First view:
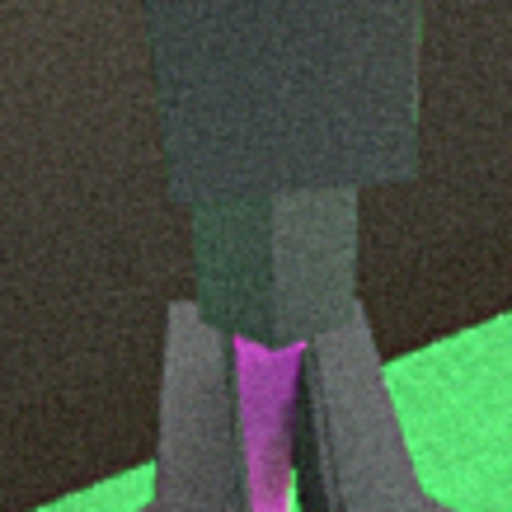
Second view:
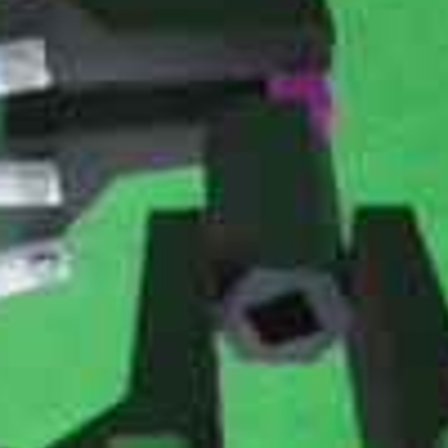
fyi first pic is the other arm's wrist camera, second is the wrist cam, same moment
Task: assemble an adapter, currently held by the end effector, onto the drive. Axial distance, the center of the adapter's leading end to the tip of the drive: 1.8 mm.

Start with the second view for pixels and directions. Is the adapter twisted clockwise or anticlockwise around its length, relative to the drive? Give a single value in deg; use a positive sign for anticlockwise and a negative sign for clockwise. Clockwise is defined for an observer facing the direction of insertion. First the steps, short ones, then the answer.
Across its leading end, its midline runs from [215, 160] to [318, 120]
Matched to the drive, that would run from [210, 141] to [322, 139]
So it's rolled about 24° anticlockwise
Answer: 24
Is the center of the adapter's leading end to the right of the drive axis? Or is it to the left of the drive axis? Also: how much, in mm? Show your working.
Leading end at [266, 140], drive at [306, 128]
Gap along the axis ≈ 1.8 mm
Pushed straight on, it lands at [265, 130]
Its miss has a component of 41.5 px to the left
Scale that way ≈ 8.25 px/mm
Offset = 41.5 / 8.25 = 5.0 mm
Answer: 5.0 mm left
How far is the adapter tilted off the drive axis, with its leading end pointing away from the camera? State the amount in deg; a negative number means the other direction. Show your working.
Leading end at [266, 140]
30 mm back along its center line: [283, 314]
If it were straight, that would be at [291, 327]
The difference has a component of 13.1 px nearer to the camera
At about 6.35 px/mm, that's 13.1 / 6.35 = 2.1 mm
Its rear end leans asin(2.1 / 30) = 4° that way, so its leading end points further from the camera
Answer: 4
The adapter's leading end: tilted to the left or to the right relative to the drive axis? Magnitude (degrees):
1° right
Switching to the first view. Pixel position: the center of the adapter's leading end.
[276, 293]
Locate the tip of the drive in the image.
[269, 273]
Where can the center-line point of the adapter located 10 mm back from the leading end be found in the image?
[275, 207]
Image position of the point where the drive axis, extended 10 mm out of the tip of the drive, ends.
[274, 187]
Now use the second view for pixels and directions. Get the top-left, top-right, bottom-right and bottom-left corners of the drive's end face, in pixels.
[281, 109], [334, 107], [331, 147], [279, 149]
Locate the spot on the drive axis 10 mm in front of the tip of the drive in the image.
[315, 183]
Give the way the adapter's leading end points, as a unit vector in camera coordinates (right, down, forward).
[-0.04, -0.66, 0.75]
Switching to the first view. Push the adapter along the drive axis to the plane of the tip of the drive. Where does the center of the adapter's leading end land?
[275, 309]
